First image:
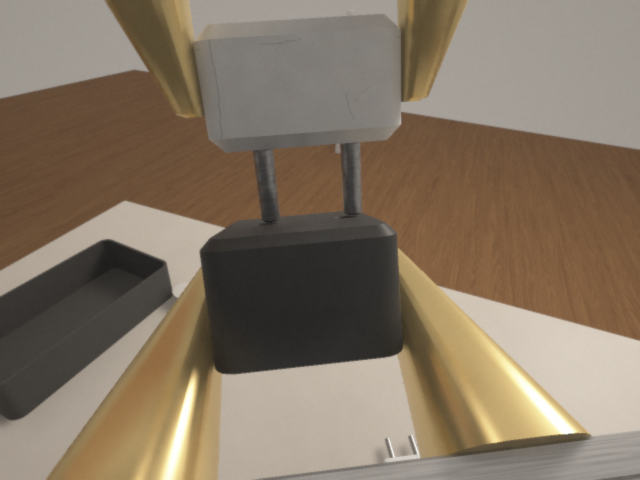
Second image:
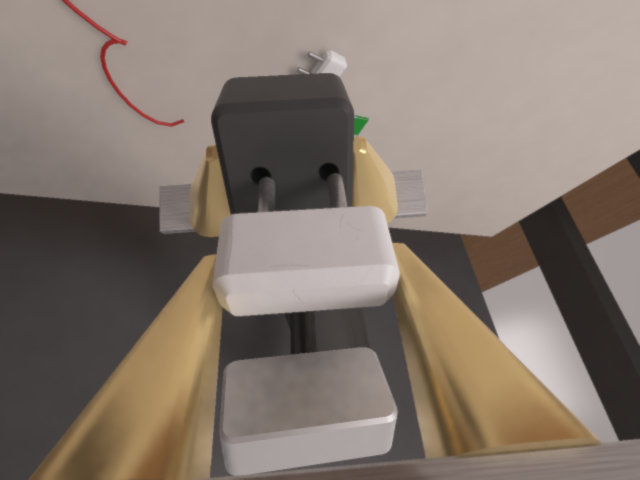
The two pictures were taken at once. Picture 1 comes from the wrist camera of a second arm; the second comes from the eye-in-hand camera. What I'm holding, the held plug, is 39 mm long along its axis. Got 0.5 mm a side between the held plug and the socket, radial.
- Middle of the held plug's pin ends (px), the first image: (312,216)
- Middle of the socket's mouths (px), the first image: (305,220)
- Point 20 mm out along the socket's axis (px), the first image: (297,132)
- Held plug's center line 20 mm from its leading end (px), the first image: (305,126)
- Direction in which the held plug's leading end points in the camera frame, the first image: [0.07, 0.94, 0.34]
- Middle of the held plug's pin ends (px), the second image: (300,180)
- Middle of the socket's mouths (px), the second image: (294,174)
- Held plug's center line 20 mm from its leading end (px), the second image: (304,233)
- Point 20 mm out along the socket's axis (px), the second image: (296,214)
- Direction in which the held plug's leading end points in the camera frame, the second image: [-0.08, -0.75, 0.65]
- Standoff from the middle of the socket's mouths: 0.8 mm
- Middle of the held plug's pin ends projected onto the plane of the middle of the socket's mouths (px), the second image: (300,179)
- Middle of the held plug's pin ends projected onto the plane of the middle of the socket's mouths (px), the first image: (312,220)
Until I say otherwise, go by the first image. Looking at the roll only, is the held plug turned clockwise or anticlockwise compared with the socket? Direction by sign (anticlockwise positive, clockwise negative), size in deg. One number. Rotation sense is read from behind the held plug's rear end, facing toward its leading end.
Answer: 0
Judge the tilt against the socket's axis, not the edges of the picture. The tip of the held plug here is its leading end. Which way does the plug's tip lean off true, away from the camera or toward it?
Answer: Away
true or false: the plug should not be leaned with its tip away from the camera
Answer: true
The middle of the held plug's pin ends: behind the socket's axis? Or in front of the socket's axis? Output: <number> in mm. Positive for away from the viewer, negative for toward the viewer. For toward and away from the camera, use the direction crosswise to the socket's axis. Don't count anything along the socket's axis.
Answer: -1.5
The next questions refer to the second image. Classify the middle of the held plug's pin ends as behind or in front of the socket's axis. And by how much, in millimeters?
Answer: 1.5 mm behind
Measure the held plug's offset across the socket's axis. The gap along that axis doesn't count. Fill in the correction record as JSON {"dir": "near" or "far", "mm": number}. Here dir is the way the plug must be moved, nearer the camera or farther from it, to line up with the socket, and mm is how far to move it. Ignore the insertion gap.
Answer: {"dir": "near", "mm": 1.5}
